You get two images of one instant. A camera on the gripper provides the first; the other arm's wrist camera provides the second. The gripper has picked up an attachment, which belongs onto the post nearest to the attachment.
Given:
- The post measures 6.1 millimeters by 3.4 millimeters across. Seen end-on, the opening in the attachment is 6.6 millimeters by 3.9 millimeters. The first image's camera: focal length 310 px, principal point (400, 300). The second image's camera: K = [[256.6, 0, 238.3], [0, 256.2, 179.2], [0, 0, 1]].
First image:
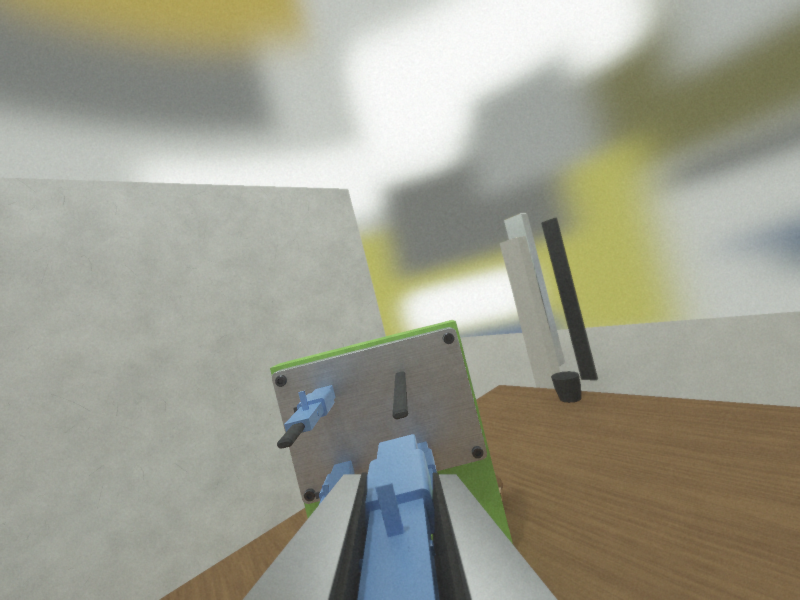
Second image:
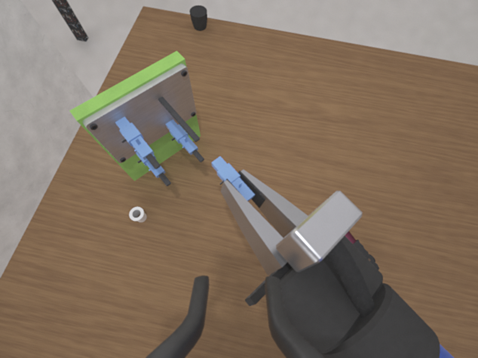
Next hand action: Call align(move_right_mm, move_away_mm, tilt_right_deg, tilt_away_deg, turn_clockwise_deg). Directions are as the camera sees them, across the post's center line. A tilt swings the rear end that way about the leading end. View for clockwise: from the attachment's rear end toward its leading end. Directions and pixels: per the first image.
align(0.2, 0.0, 0, 0, 0)
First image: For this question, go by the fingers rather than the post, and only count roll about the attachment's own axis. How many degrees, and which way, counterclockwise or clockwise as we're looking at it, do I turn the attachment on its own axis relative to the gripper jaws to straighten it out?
14 degrees clockwise
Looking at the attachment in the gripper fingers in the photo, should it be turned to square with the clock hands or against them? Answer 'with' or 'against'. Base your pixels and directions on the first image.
with
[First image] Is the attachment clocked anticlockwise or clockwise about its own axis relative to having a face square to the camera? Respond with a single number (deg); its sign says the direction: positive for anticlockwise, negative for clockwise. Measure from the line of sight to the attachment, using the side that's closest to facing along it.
14
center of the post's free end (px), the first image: (400, 414)
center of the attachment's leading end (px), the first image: (399, 451)
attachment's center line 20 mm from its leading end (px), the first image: (399, 495)
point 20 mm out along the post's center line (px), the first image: (400, 438)
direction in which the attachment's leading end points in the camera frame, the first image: [0.00, 0.00, 1.00]
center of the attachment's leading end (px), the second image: (216, 161)
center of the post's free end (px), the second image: (197, 140)
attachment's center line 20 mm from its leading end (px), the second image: (229, 176)
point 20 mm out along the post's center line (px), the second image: (210, 154)
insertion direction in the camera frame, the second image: [-0.64, -0.72, 0.26]
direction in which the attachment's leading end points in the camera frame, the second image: [-0.64, -0.72, 0.26]
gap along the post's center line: 28.2 mm
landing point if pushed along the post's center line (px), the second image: (197, 140)
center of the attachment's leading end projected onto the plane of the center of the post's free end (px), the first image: (399, 415)
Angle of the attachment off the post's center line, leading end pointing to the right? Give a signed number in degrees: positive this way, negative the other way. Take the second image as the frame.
0
